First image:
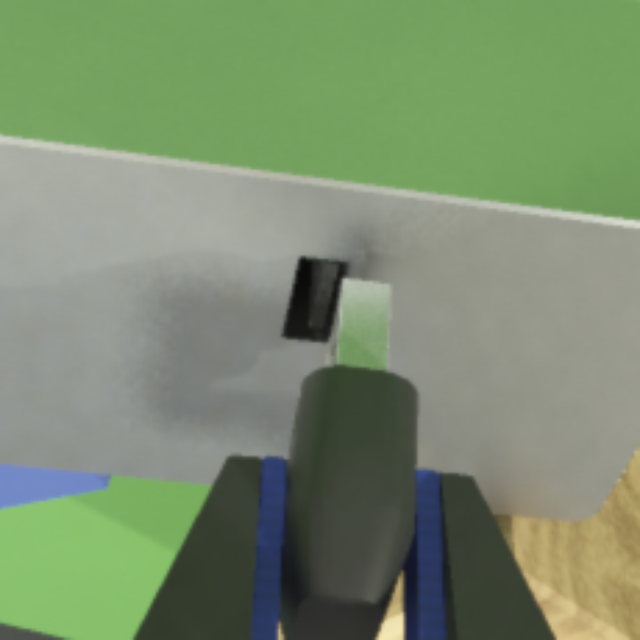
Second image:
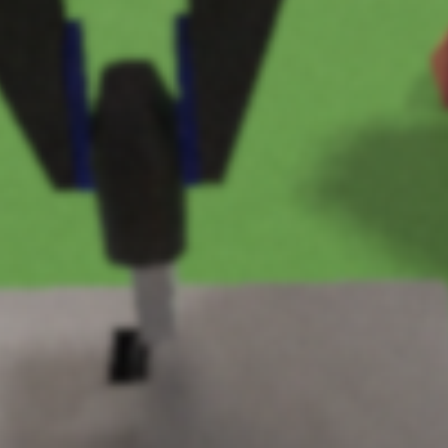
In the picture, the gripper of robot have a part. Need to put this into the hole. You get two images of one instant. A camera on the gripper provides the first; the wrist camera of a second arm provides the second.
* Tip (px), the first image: (358, 321)
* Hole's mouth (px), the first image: (314, 301)
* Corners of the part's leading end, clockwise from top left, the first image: (343, 275), (392, 282), (372, 364), (326, 358)
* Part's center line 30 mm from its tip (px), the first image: (335, 626)
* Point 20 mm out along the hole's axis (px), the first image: (307, 481)
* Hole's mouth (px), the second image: (129, 355)
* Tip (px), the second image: (160, 315)
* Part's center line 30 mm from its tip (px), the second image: (127, 89)
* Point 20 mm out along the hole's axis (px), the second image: (116, 209)
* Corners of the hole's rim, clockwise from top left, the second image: (113, 327), (152, 326), (146, 383), (105, 384)
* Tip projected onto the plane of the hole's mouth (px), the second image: (162, 343)
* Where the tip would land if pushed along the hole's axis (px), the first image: (358, 289)

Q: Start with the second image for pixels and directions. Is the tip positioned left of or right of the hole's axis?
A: Right

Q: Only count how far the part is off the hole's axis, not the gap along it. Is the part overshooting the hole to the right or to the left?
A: right

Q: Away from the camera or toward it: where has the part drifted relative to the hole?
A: Away from it

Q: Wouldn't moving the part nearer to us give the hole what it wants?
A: Yes

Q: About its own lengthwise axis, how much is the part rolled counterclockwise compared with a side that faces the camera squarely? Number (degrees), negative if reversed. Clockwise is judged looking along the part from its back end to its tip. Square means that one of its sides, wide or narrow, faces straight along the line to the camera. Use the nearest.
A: -6

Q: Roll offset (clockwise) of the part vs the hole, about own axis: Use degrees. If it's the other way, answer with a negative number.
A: -2

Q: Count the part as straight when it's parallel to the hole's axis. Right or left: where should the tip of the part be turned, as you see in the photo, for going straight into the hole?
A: left

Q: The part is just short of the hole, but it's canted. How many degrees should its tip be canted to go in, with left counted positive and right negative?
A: +3°
